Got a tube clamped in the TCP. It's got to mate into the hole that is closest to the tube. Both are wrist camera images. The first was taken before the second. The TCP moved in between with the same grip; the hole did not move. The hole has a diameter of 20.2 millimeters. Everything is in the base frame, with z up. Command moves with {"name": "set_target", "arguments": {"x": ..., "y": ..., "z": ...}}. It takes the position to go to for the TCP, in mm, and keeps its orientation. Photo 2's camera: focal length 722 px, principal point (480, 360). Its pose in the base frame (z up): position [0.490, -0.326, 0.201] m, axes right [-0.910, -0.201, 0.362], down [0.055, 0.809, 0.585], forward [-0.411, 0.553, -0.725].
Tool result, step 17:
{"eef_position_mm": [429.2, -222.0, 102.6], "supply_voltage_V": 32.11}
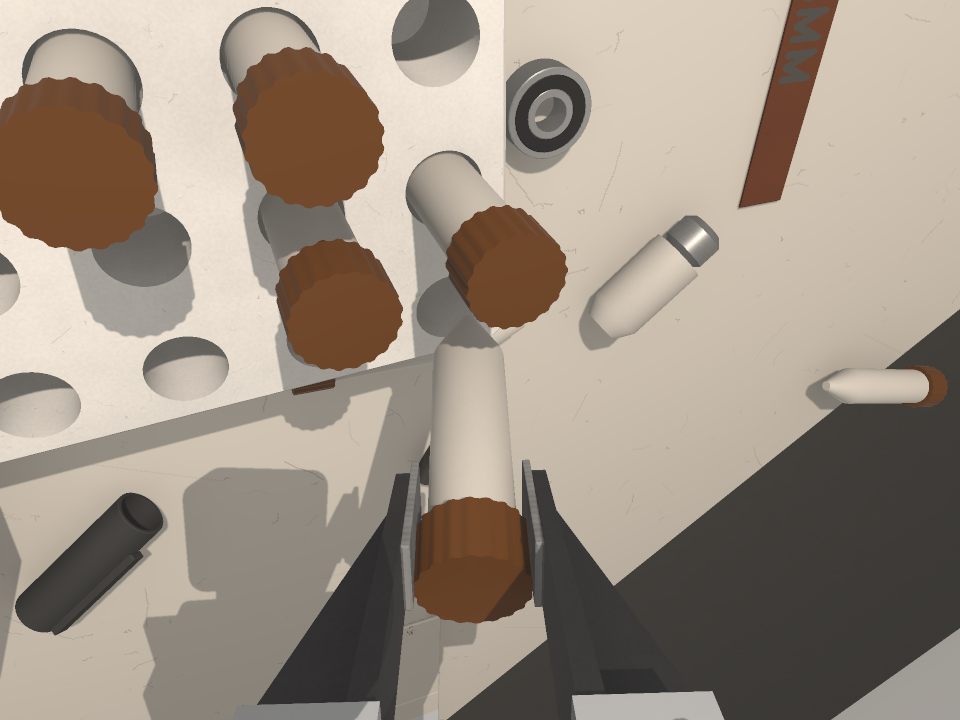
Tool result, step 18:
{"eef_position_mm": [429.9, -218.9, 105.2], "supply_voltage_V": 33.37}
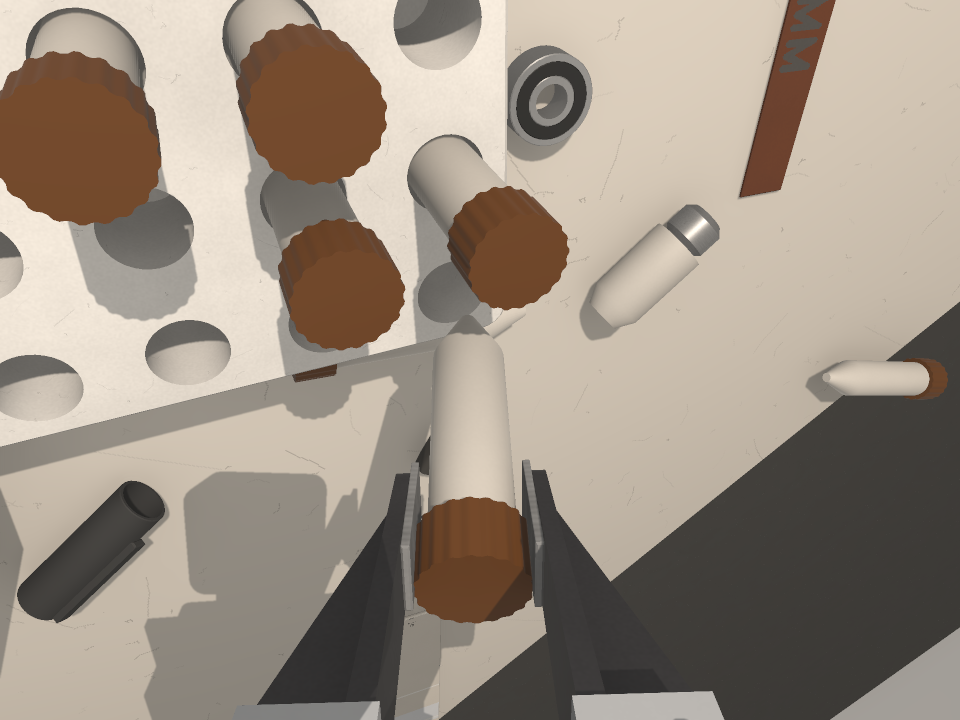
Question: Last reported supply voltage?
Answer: 33.37 V
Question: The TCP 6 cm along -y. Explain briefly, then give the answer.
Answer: Now at [429.9, -218.9, 105.2]
Move by [0.0, -60.0, 0.0]
x: 429.9 + 0.0 = 429.9
y: -218.9 - 60.0 = -278.9
z: 105.2 + 0.0 = 105.2
=> {"name": "set_target", "arguments": {"x": 429.9, "y": -278.9, "z": 105.2}}
